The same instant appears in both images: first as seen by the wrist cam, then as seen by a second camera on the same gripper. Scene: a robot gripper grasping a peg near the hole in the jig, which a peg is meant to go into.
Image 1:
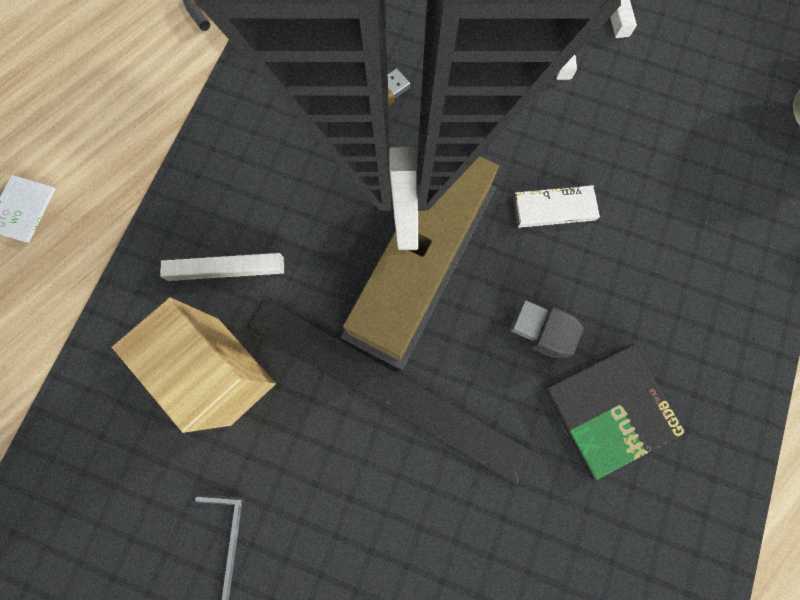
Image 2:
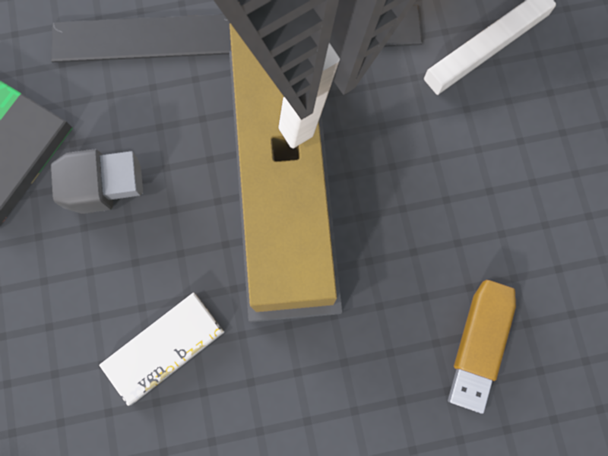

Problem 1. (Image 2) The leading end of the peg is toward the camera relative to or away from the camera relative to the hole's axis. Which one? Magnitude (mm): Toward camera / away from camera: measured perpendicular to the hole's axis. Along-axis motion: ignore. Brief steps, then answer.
Image 2: tip at [296, 131], hole at [285, 148]
Image 1: tip at [407, 240], hole at [418, 244]
Let g be the gap along the axis, d the offset away from image 2's camera, and s the offset to the right in image 2
s ≈ 3.9 mm
In image 2 it looks 5.2 mm out along the axis: 0.34 g + 0.94 d - 0.03 s = 5.2
In image 1 it looks 1.1 mm out along the axis: 0.33 g - 0.87 d + 0.36 s = 1.1
Solving: g = 7.2 mm, d = 3.1 mm
So: 3.1 mm away
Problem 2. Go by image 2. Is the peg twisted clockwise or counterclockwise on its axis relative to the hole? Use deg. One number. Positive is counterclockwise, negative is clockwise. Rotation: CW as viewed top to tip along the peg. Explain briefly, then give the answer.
Across its tip, its midline runs from [289, 120] to [303, 142]
Matched to the hole, that would run from [295, 118] to [297, 143]
So it's rolled about 28° counterclockwise
So: 28
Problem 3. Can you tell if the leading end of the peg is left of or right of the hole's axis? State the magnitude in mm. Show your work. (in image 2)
Tip at [296, 131], hole at [285, 148]
Gap along the axis ≈ 7.1 mm
Pushed straight in, it lands at [296, 138]
Its miss has a component of 11.4 px right
Scale that way ≈ 2.96 px/mm
Offset = 11.4 / 2.96 = 3.9 mm
So: 3.9 mm right
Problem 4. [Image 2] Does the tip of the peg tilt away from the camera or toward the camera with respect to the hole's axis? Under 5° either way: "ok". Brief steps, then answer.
If it were straight, the peg would be seen about 21° from end-on
It's seen about 18° from end-on
Its top leans 21 - 18 = 3° toward the camera, so its tip points away from the camera
So: ok
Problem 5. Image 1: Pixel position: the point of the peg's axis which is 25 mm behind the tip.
[406, 212]
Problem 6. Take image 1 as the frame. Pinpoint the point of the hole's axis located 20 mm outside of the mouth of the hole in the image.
[420, 227]
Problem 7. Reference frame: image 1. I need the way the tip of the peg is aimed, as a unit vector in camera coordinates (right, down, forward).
[0.04, 0.31, 0.95]
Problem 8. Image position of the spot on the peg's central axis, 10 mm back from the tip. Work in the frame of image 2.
[298, 121]
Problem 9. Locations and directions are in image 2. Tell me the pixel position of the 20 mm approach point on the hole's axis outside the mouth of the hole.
[283, 125]
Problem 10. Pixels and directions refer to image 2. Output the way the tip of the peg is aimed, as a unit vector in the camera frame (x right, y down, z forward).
[-0.09, 0.15, 0.98]
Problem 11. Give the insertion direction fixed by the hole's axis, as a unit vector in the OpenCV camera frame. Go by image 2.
[0.00, 0.21, 0.98]
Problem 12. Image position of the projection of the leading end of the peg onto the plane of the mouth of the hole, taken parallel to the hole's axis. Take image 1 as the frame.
[407, 245]
